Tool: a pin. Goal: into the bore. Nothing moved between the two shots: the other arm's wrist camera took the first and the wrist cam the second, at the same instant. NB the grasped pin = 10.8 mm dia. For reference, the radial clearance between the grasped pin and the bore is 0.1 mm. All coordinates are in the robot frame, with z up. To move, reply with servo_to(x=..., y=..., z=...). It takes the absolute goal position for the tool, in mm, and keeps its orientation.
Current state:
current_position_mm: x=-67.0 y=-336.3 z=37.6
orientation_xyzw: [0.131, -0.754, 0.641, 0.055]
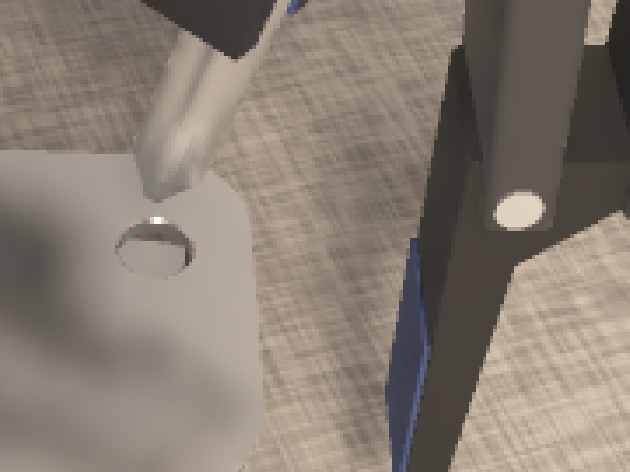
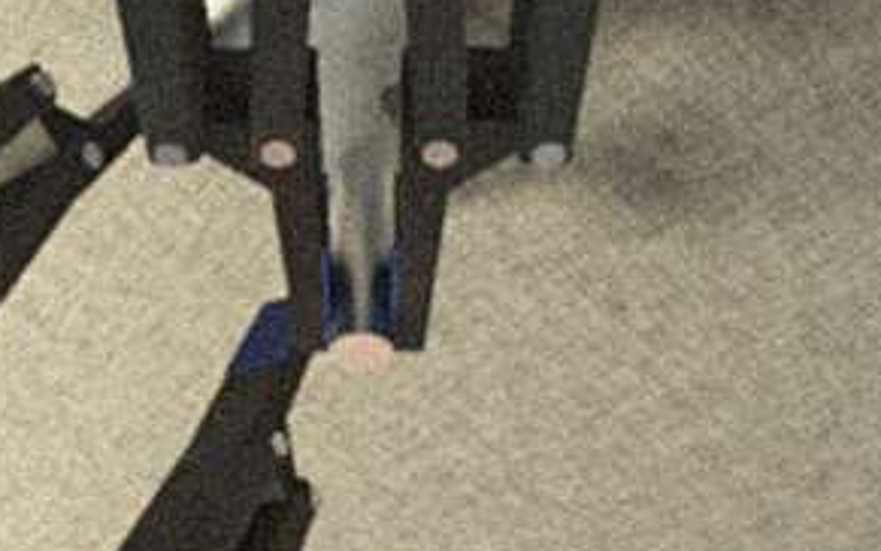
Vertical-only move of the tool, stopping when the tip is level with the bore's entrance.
servo_to(x=-67.0, y=-336.3, z=22.1)
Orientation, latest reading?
[0.131, -0.754, 0.641, 0.055]
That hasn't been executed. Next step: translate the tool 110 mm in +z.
servo_to(x=-67.0, y=-336.3, z=147.6)
